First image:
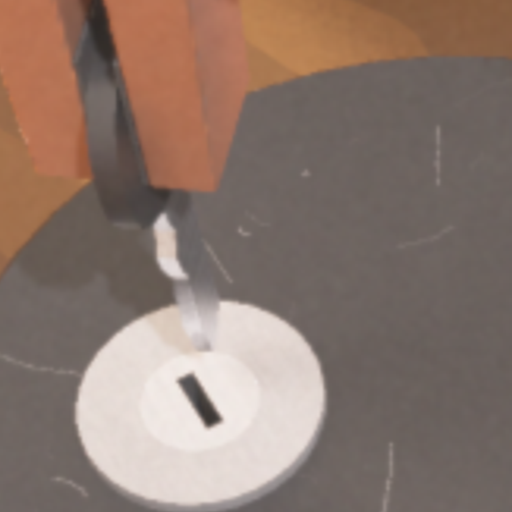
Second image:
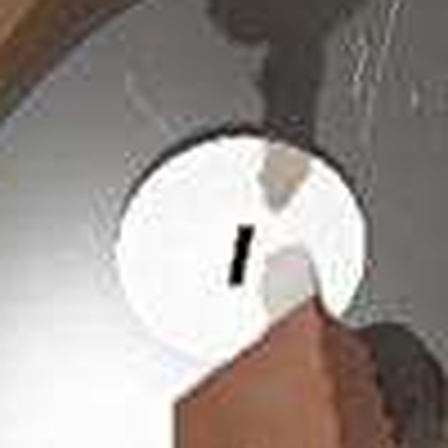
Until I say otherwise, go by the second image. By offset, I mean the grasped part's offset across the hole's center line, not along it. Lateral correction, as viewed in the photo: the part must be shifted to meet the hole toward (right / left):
Left

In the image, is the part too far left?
No

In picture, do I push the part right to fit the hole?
No

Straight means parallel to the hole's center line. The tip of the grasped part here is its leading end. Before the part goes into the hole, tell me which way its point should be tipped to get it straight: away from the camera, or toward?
Toward

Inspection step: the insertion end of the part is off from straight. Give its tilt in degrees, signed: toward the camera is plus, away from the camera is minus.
-3°

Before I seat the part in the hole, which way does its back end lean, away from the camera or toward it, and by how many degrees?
Toward the camera, by 3 degrees.

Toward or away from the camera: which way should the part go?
Away from the camera

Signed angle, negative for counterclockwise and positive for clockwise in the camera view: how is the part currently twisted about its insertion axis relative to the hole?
40°

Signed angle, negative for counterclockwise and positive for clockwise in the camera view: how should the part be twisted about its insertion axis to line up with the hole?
-40°
